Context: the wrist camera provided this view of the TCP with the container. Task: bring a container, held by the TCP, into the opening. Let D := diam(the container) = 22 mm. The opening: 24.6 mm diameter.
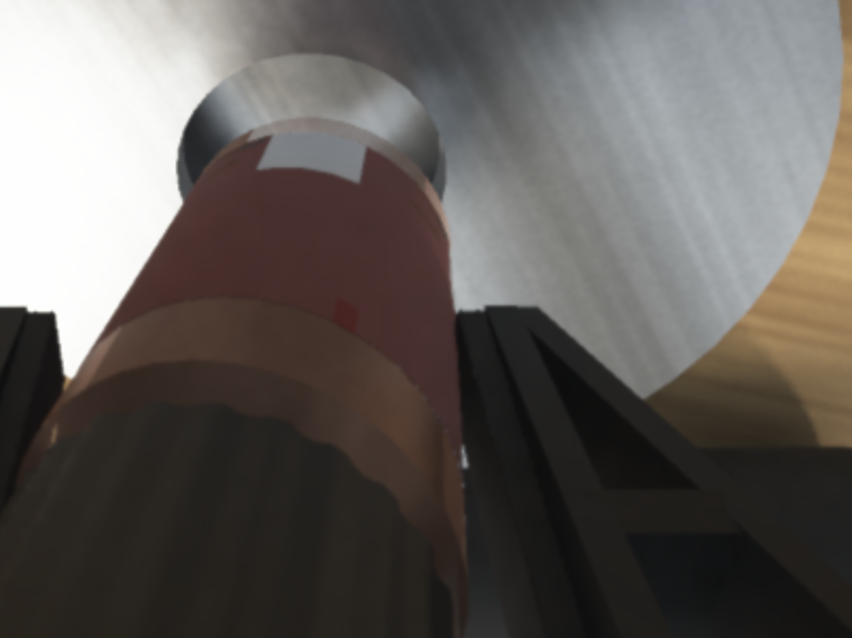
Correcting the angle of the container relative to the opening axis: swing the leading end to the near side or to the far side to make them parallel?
Near side
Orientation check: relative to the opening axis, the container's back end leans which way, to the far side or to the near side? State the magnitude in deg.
9 deg to the near side
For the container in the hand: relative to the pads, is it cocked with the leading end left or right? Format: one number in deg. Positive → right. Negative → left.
11
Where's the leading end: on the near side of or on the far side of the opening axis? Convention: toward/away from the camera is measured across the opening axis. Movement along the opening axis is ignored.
Far side
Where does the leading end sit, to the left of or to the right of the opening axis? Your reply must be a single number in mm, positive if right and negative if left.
0.8
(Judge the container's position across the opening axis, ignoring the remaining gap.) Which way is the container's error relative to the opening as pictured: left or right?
Right
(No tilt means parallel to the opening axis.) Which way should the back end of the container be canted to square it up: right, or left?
It should be canted right.
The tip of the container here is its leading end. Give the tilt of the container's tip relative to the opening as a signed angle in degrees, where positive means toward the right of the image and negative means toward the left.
+7°
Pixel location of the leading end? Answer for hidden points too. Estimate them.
[318, 232]
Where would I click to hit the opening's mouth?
[309, 176]
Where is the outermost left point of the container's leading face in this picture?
[215, 223]
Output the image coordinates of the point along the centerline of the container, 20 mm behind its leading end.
[278, 381]
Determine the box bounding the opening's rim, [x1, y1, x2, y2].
[176, 54, 446, 284]
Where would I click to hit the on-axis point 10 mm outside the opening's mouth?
[309, 245]
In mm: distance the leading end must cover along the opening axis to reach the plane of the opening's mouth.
6.3 mm
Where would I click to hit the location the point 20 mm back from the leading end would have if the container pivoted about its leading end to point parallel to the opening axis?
[319, 427]
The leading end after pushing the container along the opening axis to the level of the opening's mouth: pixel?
[318, 189]
